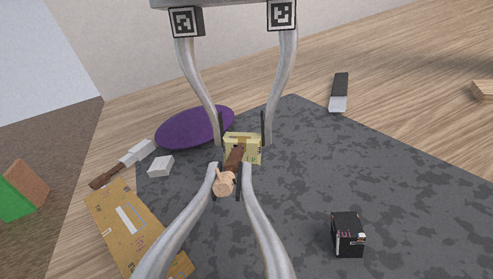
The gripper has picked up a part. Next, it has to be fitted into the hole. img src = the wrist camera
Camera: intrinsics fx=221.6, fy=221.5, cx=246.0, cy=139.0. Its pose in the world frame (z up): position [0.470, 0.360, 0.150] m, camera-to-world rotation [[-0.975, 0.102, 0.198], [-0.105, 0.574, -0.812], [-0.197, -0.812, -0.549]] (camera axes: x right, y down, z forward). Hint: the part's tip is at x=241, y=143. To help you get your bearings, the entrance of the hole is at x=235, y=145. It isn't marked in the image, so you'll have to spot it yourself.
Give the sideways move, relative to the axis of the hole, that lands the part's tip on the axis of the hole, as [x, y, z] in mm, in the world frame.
[4.3, 0.5, -1.4]
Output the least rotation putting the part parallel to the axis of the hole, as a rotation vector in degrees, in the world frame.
[0, -1, 3]
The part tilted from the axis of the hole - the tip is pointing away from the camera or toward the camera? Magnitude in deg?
Toward, 0.9 deg
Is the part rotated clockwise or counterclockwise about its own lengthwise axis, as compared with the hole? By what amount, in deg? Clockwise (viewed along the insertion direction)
Unclear from this view: probably between 8.0 deg counterclockwise and 58.0 deg counterclockwise. I'd look again from closer, or from another side.
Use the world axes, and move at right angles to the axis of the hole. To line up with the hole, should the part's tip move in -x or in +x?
+x
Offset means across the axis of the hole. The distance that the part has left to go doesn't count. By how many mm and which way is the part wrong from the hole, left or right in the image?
3.2 mm right
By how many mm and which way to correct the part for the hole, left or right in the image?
3.2 mm left
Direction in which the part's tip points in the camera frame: [0.15, -0.39, 0.91]
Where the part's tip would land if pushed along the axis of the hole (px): x=241, y=143
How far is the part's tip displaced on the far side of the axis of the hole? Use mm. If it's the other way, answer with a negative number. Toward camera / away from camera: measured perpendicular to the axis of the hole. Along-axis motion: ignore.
-3.2
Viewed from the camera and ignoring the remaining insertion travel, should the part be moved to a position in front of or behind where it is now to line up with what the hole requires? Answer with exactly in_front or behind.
behind
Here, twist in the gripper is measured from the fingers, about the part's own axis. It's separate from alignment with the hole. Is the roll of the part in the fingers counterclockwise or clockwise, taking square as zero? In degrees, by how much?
Can't tell exactly from this view: somewhere between 3.0 deg clockwise and 47.0 deg counterclockwise. A closer look or another angle would help.
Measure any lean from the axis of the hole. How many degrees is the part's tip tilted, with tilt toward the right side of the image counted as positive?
2.7°
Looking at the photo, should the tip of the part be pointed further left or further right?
It should be pointed further left.
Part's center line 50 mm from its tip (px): x=225, y=180
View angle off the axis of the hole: 26.0 deg
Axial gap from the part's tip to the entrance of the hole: 0.2 mm
